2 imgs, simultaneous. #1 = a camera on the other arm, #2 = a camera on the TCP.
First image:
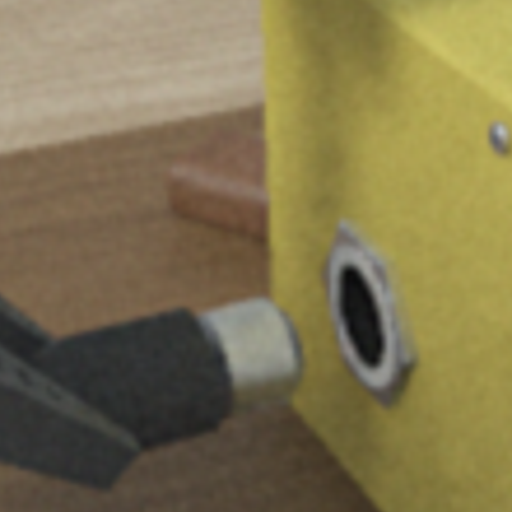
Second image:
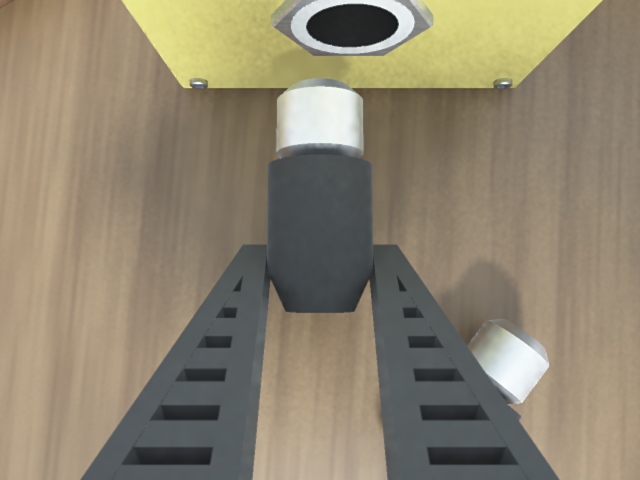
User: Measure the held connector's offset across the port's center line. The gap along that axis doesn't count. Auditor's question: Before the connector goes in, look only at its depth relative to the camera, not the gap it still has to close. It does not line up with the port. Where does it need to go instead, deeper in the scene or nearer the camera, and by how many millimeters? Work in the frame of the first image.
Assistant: Nearer the camera, 8 mm
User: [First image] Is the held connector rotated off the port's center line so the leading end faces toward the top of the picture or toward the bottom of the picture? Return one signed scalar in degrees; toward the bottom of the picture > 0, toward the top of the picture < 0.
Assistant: 0.0
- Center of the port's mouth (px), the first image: (361, 316)
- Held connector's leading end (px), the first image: (288, 345)
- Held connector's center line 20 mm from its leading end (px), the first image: (158, 380)
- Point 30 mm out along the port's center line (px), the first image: (162, 368)
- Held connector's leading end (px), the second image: (319, 89)
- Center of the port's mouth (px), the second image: (352, 27)
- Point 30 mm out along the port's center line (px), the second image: (353, 202)
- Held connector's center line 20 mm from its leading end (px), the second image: (319, 200)
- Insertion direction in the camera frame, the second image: [0.00, -1.00, 0.08]
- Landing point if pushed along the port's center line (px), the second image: (319, 41)
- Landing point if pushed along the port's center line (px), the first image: (345, 330)
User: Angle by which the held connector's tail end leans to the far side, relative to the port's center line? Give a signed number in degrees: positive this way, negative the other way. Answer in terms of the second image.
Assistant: 0.0
